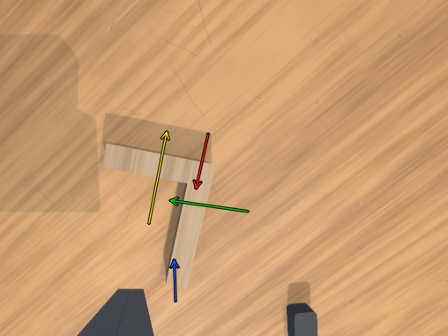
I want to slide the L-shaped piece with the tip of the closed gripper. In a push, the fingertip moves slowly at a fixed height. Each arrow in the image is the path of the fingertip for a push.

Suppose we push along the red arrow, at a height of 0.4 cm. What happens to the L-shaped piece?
It slides, and turns clockwise by about 15° (seen from above).
